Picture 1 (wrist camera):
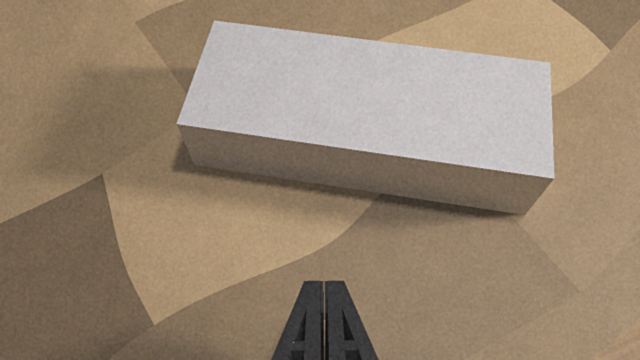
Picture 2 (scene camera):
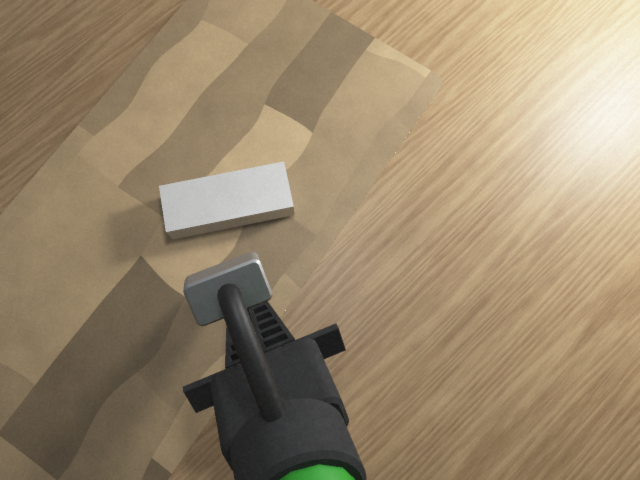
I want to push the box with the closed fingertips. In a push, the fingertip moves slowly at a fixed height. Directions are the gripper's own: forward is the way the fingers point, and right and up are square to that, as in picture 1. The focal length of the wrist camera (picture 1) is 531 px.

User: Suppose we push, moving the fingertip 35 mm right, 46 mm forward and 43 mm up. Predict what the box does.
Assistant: It slides, and turns counterclockwise by about 25° (seen from above).
